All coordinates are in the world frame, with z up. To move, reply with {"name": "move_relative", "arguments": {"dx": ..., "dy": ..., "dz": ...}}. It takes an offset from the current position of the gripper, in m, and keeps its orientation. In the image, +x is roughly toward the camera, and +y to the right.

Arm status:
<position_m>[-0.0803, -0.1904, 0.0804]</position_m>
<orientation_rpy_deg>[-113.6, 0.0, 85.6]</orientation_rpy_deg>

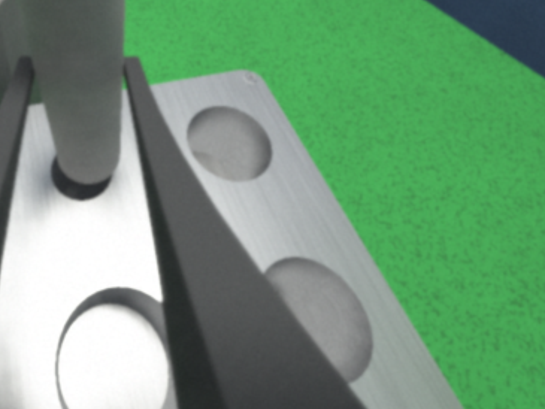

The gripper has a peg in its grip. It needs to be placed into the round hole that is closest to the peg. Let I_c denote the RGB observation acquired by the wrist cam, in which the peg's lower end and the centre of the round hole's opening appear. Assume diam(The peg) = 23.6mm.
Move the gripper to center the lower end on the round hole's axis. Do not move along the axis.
{"name": "move_relative", "arguments": {"dx": 0.0025, "dy": -0.0028, "dz": 0.0000}}
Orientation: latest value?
[-113.6, 0.0, 85.6]
